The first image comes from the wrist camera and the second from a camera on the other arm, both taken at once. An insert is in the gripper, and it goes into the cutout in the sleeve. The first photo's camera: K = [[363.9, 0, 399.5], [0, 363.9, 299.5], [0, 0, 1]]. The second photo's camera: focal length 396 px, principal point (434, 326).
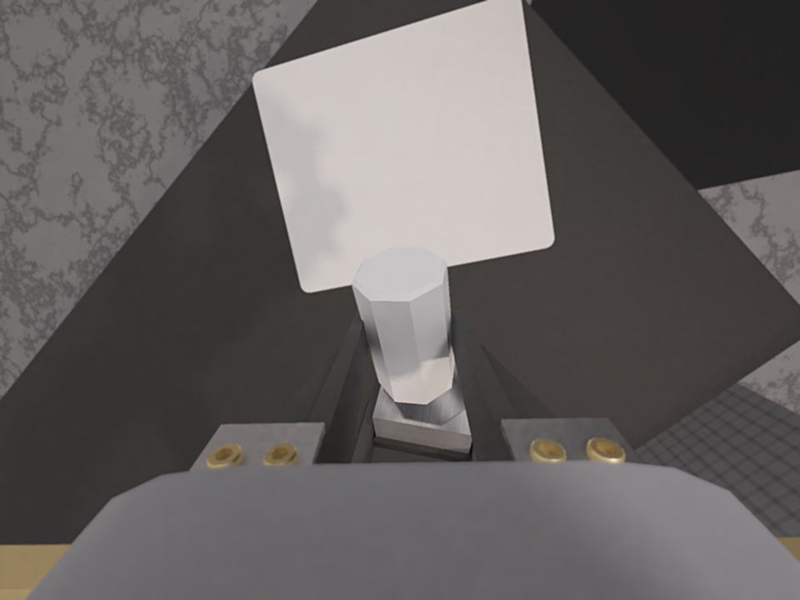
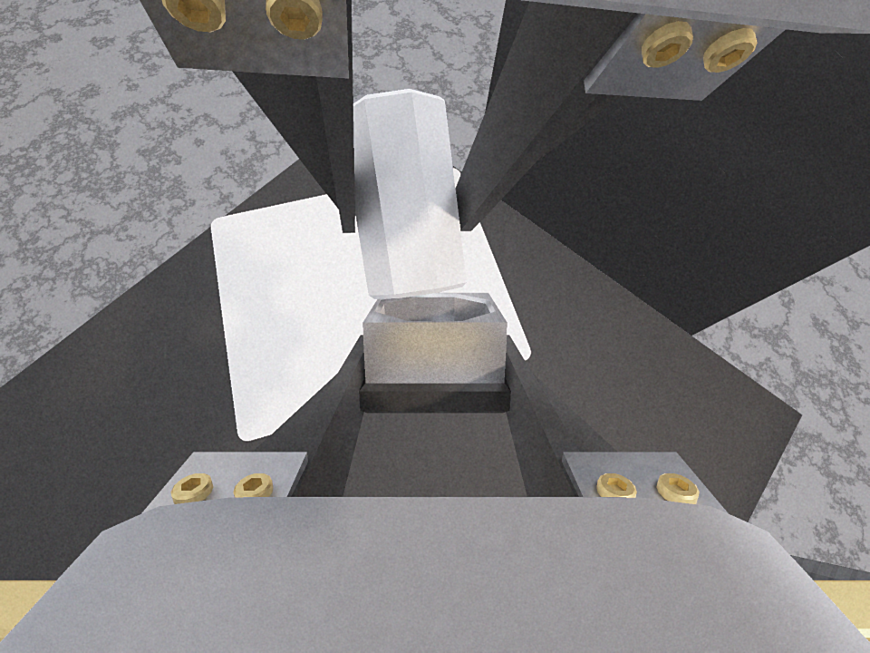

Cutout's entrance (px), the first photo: (429, 382)
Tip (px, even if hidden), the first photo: (417, 374)
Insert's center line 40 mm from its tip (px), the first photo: (401, 287)
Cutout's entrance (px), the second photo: (435, 305)
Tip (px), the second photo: (418, 291)
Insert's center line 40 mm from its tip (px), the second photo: (397, 138)
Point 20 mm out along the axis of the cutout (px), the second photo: (435, 231)
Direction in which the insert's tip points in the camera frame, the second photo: [0.13, 0.98, 0.17]
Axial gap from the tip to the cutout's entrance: 3.9 mm
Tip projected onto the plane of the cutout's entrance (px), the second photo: (419, 305)
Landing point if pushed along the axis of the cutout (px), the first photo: (417, 380)
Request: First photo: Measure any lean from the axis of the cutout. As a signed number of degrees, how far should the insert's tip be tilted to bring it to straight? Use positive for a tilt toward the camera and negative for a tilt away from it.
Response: -8°
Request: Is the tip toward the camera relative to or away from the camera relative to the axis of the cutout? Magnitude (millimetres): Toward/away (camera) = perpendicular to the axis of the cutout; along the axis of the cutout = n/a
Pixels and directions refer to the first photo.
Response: Away, 0.4 mm
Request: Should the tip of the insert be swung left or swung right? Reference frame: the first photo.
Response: It should be swung left.
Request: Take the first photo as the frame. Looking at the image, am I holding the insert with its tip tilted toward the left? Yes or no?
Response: No
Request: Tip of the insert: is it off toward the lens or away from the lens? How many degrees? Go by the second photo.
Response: Toward the lens, 7°
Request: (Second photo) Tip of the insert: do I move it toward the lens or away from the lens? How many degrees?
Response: Away from the lens, 7°
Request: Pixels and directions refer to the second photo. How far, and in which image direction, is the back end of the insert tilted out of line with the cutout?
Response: 8° to the left
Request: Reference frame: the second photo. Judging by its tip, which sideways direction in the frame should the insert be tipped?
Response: Left
